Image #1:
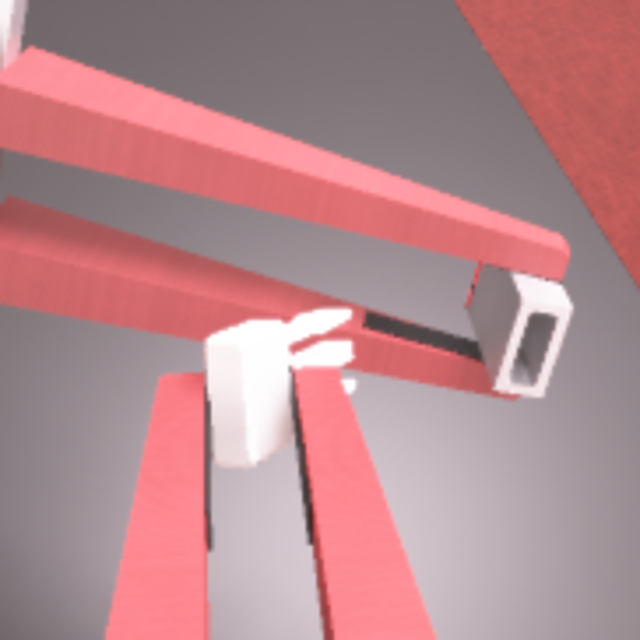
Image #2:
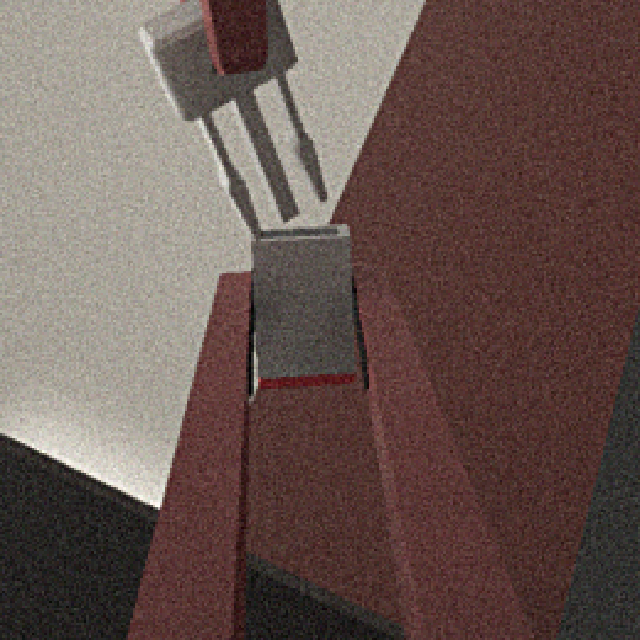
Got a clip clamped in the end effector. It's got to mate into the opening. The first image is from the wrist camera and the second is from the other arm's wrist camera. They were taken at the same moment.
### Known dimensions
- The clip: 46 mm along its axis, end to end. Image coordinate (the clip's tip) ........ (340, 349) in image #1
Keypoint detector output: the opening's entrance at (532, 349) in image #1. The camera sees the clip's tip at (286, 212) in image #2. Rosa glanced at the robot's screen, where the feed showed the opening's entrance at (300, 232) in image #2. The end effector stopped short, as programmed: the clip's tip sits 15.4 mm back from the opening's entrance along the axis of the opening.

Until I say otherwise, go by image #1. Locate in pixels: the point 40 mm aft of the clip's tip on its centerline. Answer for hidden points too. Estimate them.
(244, 395)
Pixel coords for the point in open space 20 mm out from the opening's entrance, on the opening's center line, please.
(556, 409)
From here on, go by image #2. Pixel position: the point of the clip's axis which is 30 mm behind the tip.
(236, 84)
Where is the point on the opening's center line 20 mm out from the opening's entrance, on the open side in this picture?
(296, 145)
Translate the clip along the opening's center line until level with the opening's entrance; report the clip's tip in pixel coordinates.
(290, 297)
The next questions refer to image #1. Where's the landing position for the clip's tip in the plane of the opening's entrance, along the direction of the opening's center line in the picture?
(333, 305)
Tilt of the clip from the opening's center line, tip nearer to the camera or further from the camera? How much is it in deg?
further, 29°
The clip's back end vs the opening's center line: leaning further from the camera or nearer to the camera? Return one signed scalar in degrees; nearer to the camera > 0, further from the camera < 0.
29
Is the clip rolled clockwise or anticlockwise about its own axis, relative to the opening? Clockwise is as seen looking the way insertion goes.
anticlockwise
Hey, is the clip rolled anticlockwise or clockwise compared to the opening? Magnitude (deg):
anticlockwise, 21°
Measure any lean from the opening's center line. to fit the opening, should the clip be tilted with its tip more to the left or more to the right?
left
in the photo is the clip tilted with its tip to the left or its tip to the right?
right
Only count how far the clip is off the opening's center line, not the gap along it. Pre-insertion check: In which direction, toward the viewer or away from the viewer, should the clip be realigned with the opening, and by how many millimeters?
Away from the viewer, 23 mm
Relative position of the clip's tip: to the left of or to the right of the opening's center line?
left
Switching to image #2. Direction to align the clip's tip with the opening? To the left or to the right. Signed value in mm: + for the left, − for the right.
-3
